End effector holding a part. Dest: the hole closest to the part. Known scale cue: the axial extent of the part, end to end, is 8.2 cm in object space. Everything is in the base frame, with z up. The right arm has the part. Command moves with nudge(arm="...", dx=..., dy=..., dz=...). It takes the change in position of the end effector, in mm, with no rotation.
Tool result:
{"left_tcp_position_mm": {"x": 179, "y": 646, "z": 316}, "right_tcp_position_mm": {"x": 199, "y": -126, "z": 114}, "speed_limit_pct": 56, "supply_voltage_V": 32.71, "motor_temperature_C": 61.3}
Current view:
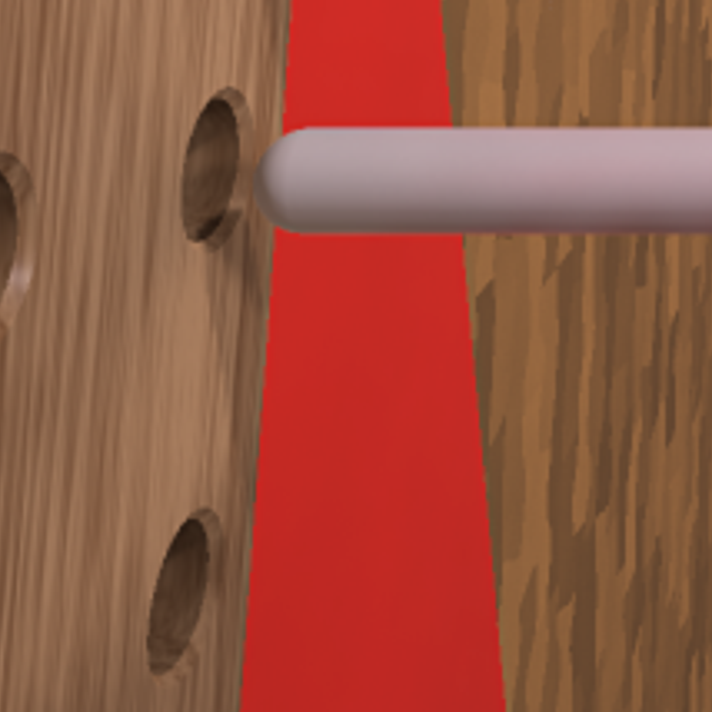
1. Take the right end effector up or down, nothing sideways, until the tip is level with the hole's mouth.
nudge(arm="right", dx=0, dy=0, dz=-4)

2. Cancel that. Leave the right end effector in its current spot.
nudge(arm="right", dx=0, dy=0, dz=0)

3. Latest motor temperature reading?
61.3 C
